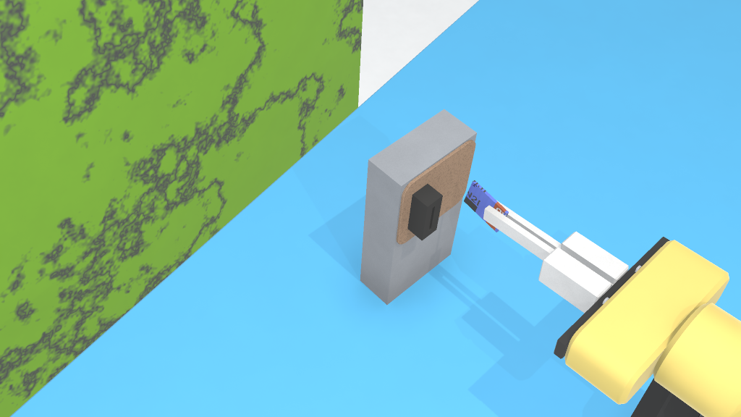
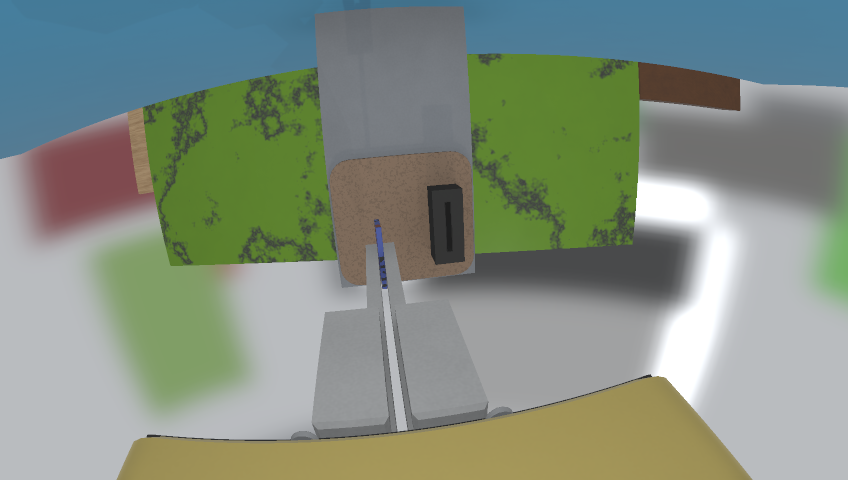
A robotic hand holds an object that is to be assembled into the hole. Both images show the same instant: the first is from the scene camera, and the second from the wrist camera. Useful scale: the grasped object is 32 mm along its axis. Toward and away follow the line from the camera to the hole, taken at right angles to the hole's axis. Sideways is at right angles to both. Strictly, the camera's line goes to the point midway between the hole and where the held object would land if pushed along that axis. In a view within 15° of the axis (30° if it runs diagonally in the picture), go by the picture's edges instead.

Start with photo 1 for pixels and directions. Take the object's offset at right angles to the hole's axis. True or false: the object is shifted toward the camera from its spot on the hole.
False
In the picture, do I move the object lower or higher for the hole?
Move it lower in the picture.
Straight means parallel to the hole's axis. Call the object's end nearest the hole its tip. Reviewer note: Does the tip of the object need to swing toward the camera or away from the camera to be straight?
The tip needs to swing 6.5° away from the camera.
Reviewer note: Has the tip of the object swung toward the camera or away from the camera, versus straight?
The tip has swung 6.5° toward the camera.
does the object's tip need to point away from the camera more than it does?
yes
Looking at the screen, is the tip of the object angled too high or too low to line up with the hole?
Too high
